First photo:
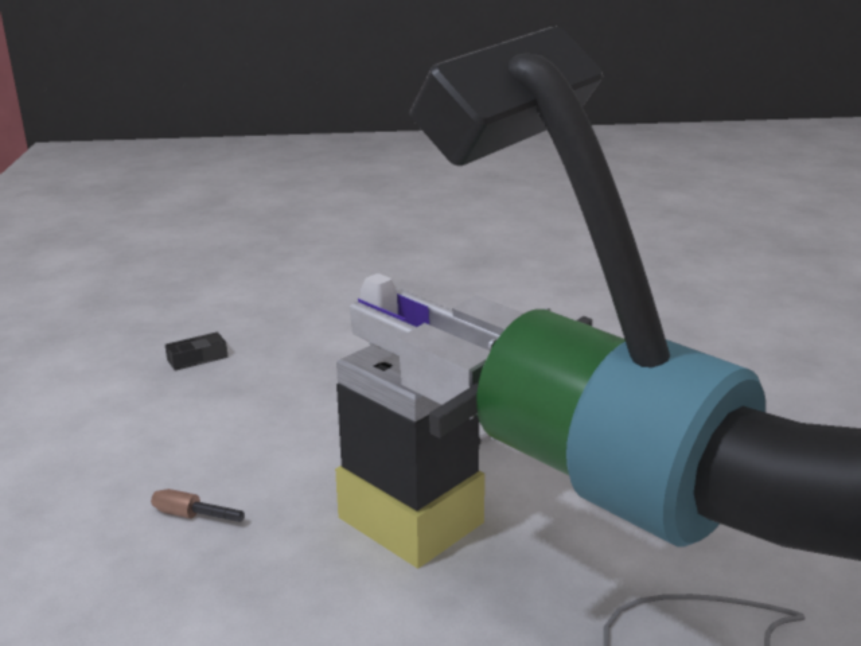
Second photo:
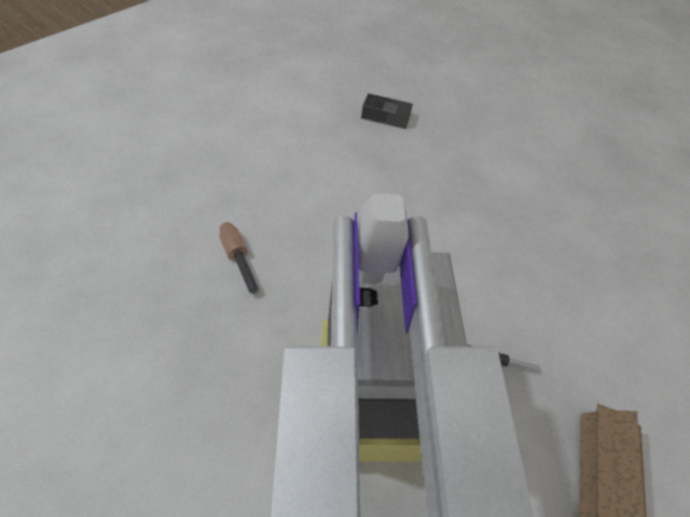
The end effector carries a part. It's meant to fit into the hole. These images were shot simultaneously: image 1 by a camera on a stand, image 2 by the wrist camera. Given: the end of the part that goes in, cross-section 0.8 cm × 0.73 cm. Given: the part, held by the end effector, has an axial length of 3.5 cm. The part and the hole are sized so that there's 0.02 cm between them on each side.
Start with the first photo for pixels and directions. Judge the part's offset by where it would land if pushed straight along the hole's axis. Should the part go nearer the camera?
Yes
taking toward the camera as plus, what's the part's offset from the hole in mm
-1.6 mm
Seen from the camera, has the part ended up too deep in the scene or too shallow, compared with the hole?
Too deep
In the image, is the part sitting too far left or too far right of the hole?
Left
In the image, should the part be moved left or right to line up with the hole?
Right
